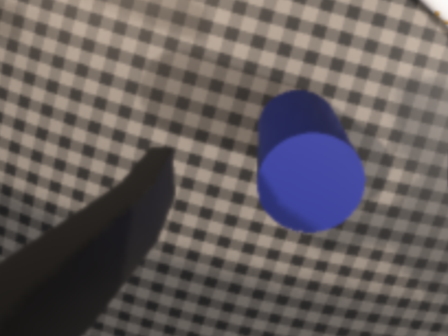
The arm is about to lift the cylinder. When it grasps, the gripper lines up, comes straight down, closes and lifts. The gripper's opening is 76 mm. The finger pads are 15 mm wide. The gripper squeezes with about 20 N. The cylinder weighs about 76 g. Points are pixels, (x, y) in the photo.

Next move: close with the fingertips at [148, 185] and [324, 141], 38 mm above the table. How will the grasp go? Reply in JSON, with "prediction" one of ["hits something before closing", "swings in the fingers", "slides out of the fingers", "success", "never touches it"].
{"prediction": "hits something before closing"}
